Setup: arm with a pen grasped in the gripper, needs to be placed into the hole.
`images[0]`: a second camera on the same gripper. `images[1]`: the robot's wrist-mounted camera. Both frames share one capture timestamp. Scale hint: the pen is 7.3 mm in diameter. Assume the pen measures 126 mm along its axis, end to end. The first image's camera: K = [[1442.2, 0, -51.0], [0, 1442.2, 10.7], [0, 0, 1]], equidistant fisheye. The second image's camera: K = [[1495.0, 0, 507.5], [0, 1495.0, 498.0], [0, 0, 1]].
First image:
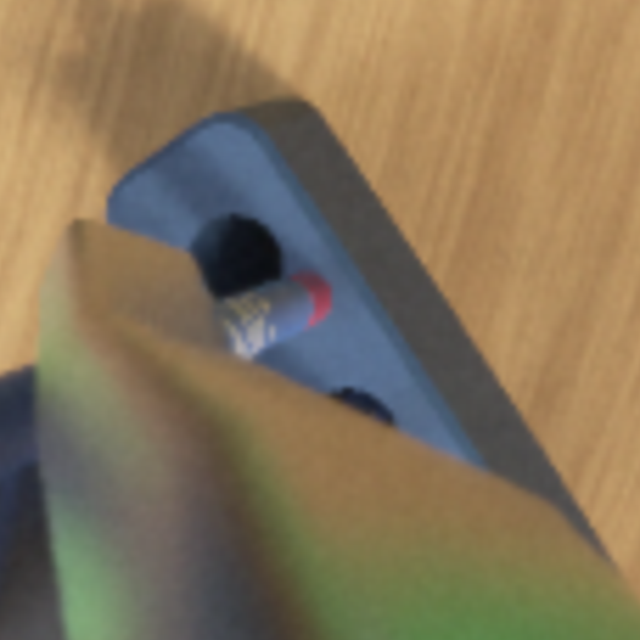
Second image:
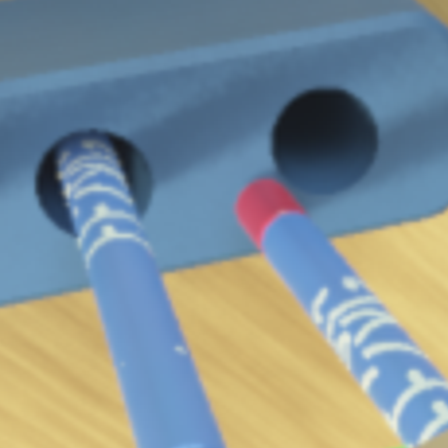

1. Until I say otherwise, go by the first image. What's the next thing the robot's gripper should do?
Swing the pen's back end 5 degrees down in the image, pivoting on its leading end. Move the pen 11 mm left and 4 mm up in the image. Then guide it straight in.
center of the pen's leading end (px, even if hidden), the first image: (308, 297)
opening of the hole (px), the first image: (235, 264)
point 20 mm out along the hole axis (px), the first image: (194, 290)
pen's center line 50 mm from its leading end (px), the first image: (201, 343)
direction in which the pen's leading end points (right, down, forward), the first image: [0.46, 0.09, 0.89]
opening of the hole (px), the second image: (325, 141)
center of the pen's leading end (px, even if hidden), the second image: (261, 203)
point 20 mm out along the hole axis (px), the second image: (365, 195)
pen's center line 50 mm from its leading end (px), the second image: (399, 378)
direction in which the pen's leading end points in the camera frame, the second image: [-0.41, -0.51, 0.76]
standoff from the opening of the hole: 0 mm
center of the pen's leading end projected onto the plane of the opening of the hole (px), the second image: (260, 202)
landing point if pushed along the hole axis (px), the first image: (308, 296)
